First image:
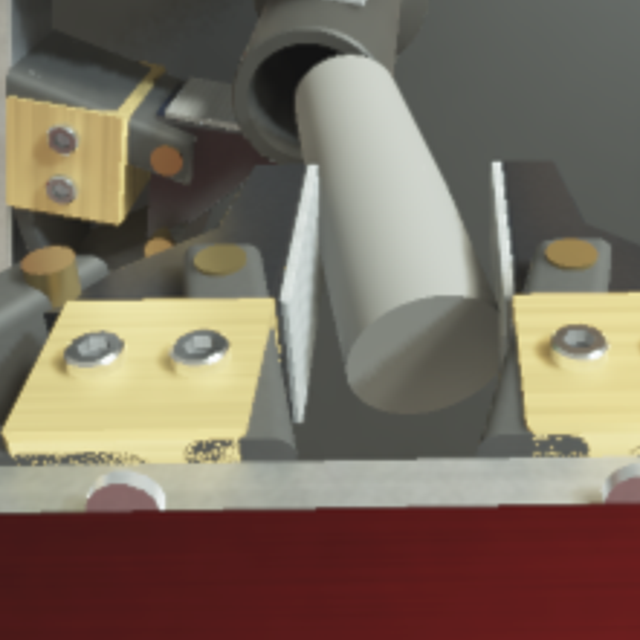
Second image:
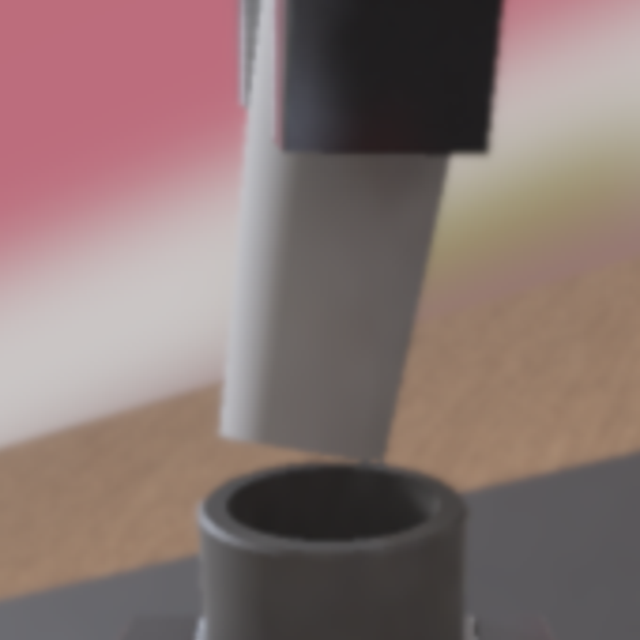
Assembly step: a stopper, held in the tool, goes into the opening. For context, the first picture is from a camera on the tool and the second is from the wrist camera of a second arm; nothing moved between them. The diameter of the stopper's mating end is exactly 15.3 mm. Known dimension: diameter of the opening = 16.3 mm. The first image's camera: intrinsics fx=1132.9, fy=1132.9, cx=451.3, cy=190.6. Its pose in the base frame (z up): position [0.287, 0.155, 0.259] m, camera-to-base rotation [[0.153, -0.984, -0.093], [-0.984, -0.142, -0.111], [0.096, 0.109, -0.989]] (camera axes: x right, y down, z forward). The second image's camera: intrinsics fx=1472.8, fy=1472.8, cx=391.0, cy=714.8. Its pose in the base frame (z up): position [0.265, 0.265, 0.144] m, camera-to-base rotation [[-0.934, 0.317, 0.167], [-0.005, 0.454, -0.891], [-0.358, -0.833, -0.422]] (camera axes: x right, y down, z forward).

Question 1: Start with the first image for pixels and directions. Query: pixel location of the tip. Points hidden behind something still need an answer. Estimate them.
(345, 99)
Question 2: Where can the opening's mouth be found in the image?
(310, 102)
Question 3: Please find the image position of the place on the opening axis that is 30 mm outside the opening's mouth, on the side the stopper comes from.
(282, 211)
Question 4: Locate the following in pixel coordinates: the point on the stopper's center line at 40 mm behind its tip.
(417, 321)
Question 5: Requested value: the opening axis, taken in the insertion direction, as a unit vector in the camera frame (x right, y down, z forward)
[-0.01, -0.45, 0.89]
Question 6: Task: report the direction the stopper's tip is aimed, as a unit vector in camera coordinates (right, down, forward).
[-0.25, -0.61, 0.75]
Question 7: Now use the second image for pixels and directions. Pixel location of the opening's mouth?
(333, 502)
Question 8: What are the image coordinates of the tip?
(302, 447)
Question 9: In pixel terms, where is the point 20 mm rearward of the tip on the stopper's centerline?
(343, 179)
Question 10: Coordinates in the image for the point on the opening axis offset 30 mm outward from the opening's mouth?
(324, 72)
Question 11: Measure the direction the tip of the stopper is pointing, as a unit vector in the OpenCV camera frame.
[-0.17, 0.96, 0.21]
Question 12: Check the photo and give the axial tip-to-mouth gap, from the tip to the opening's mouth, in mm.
3 mm
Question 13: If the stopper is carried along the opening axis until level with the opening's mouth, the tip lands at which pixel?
(303, 482)
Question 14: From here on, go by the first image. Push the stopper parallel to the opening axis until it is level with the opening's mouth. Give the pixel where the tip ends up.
(347, 90)
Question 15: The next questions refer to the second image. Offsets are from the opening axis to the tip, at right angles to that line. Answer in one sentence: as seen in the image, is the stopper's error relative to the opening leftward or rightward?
Its error is leftward.
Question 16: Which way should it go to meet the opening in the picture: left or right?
Right
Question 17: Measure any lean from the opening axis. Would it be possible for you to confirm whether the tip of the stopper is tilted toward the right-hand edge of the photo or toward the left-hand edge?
It is tilted toward the left-hand edge.
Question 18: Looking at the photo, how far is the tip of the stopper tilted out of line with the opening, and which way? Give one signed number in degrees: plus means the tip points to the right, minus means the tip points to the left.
-10°
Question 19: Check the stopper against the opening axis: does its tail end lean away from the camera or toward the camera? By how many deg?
Away, 16 degrees
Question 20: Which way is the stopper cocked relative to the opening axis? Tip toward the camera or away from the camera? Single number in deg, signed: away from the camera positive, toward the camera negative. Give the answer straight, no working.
-16
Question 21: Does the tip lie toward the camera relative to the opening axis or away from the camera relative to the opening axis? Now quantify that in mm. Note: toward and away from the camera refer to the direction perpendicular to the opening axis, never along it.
Away, 5 mm
